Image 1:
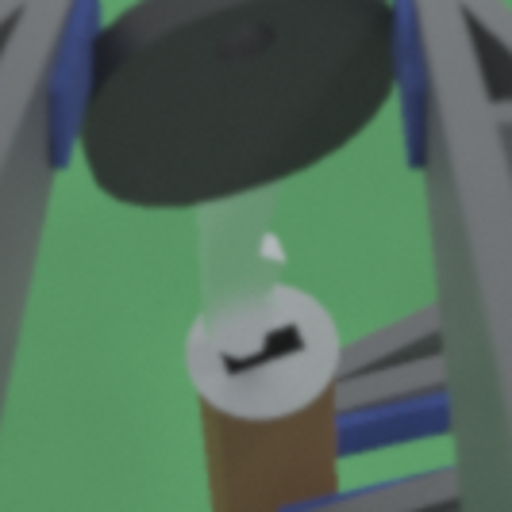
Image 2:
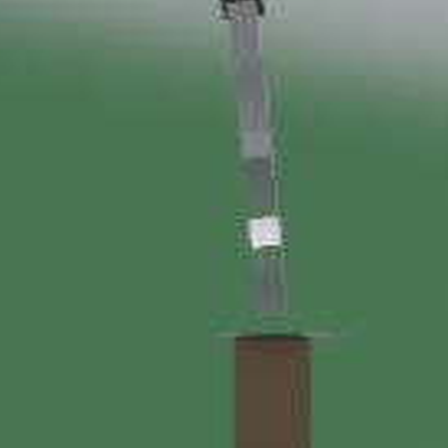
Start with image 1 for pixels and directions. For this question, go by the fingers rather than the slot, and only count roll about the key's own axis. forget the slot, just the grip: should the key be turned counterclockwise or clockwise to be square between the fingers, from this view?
clockwise
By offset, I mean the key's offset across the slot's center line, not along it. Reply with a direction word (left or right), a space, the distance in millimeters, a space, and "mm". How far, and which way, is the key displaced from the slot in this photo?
left 1.3 mm
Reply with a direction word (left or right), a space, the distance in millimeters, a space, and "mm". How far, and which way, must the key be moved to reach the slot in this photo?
right 1.3 mm
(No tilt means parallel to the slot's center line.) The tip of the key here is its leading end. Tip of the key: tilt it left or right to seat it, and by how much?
Right by 2°
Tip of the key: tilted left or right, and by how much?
Left by 2°
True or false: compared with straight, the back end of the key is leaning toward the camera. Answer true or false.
true
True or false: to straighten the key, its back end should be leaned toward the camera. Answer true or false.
false
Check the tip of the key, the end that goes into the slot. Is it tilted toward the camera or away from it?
Away from it
